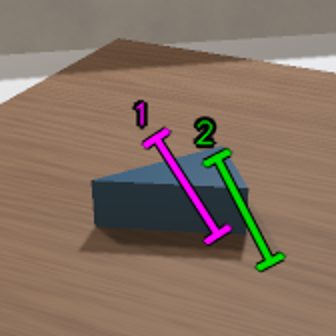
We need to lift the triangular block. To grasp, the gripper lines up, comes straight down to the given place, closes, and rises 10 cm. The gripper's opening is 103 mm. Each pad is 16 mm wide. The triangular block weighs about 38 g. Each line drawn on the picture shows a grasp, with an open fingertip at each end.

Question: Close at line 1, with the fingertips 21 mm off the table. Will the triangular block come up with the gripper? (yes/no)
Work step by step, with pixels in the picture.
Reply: Open fingertips: [156, 138] and [217, 234]
Way in: clear.
The fingers overlap it by 5 mm from their tips.
Width at the pads: 34 mm
Once gripped, the pads press on it about 20° from head-on.
Weight: about 38 g
Center of mass: [188, 193], 3 mm horizontally from the middle of where it's gripped
The pads can hold that.
Answer: yes
